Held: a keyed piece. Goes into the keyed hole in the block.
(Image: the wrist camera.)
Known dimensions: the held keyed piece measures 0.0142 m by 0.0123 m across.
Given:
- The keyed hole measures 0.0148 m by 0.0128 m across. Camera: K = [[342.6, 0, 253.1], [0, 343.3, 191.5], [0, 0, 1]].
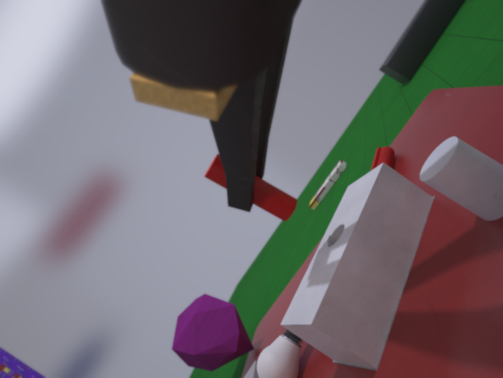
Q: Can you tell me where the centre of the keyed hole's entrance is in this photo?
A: [335, 235]
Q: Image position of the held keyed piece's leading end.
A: [290, 209]
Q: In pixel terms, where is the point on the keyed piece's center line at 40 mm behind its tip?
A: [217, 168]
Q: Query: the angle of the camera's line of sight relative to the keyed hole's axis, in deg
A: 72.3 degrees
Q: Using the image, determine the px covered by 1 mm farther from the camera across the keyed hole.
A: 0.7
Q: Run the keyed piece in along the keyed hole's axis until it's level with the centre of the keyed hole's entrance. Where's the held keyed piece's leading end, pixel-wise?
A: [330, 237]
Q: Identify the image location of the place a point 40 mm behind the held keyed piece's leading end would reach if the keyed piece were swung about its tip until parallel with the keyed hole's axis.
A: [221, 162]
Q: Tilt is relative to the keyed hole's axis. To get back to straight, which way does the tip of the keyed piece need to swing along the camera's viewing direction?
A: Toward the camera
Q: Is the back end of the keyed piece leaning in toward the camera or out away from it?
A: toward
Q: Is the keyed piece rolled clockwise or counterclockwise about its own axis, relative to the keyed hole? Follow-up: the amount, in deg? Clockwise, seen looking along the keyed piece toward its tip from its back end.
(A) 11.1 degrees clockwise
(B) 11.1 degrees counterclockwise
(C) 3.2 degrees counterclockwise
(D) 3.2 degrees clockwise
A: B
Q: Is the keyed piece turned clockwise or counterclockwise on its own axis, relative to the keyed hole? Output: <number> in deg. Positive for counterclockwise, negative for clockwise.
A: 11.1
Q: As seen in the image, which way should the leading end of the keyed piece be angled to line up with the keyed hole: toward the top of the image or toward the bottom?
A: bottom
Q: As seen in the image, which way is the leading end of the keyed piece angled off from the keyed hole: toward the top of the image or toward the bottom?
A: top
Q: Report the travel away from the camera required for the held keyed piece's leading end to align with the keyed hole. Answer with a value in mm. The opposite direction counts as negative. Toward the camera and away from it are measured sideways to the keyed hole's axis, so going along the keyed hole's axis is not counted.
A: -4
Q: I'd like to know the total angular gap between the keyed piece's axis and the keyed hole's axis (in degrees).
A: 9.9 degrees
